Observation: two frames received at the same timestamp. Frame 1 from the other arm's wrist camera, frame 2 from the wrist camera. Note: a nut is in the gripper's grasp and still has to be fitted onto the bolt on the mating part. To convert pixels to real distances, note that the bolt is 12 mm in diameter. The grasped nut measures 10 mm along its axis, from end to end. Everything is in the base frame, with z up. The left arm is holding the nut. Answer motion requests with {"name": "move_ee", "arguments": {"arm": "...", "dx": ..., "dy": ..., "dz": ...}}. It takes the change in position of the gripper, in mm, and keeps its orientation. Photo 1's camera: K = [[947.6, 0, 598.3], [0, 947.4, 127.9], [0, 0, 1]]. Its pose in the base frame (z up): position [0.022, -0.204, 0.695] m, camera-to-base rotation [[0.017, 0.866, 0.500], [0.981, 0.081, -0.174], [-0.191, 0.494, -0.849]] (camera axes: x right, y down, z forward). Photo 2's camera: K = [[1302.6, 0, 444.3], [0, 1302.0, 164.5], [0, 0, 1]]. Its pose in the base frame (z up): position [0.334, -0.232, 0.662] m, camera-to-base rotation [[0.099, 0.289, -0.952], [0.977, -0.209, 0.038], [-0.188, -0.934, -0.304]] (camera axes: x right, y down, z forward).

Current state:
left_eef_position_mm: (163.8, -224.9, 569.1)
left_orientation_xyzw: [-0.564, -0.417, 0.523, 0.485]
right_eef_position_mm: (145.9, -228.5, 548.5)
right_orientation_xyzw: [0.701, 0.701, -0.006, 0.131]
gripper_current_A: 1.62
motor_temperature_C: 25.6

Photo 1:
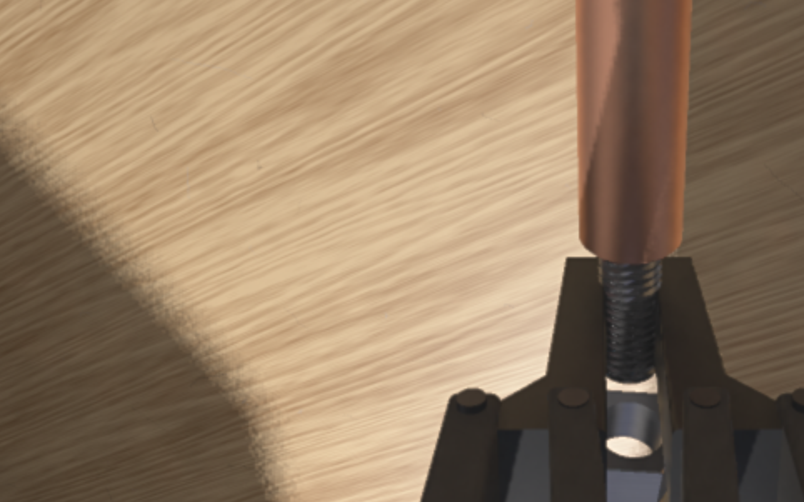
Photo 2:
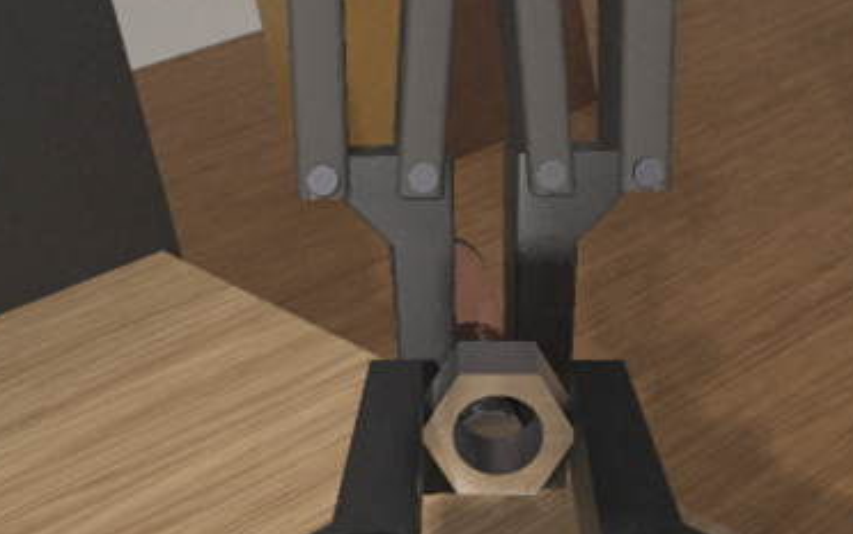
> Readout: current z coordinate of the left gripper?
569.1 mm
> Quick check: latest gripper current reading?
1.62 A
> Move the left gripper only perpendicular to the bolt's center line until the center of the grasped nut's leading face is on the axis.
{"name": "move_ee", "arguments": {"arm": "left", "dx": 0.7, "dy": -2.2, "dz": -10.2}}
